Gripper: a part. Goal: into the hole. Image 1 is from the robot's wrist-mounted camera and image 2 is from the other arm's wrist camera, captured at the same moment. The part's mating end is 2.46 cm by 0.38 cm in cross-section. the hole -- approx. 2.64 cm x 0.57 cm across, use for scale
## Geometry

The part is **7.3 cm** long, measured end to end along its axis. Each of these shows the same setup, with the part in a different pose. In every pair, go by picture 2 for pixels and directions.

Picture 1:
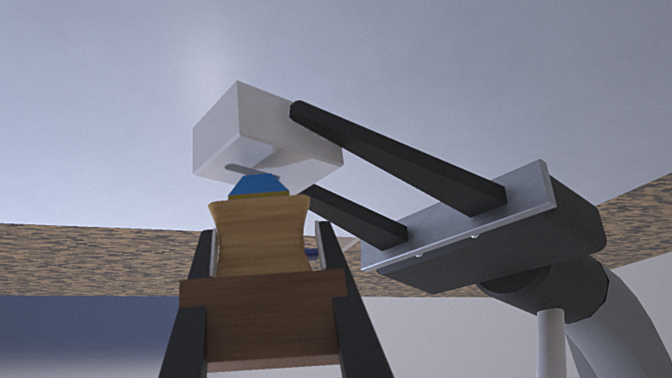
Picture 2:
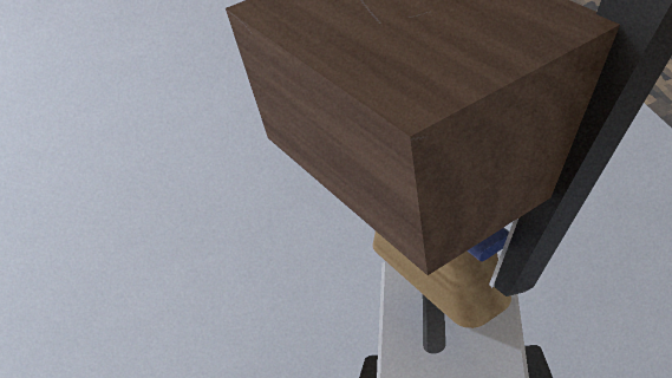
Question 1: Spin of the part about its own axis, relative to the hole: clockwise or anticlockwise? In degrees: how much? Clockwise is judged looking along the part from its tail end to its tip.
38° anticlockwise

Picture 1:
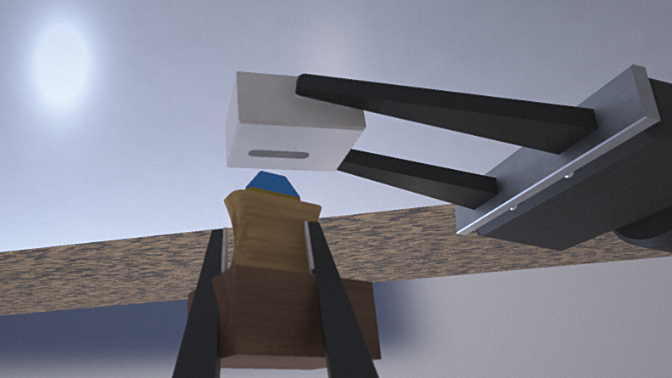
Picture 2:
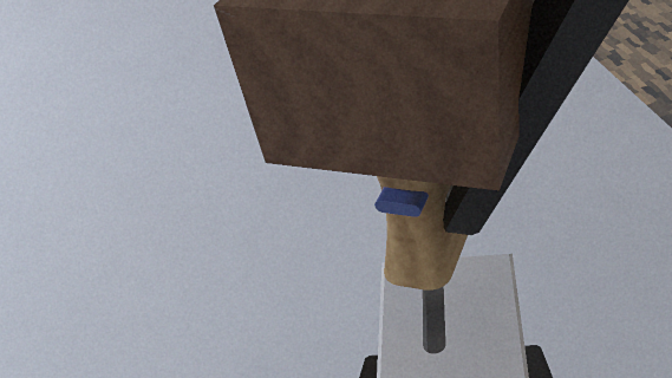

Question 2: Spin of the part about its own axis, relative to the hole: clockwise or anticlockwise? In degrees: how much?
18° clockwise
